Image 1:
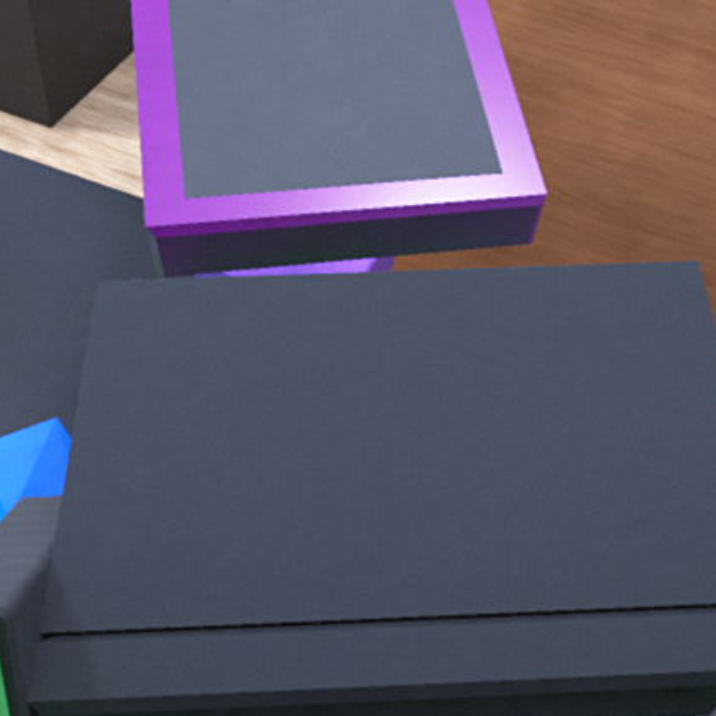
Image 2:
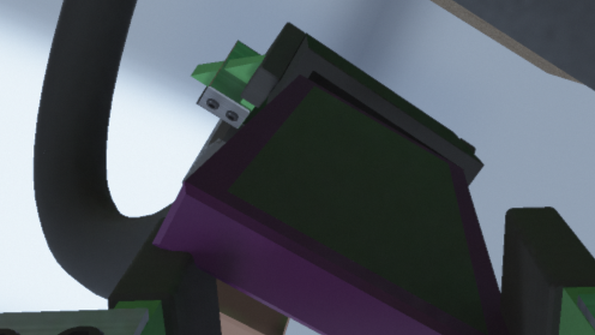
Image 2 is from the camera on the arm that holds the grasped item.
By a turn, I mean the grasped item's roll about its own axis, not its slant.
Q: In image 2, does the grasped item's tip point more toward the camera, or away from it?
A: Away

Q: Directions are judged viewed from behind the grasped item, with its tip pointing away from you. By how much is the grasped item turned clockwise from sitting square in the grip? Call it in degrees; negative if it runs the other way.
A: 31
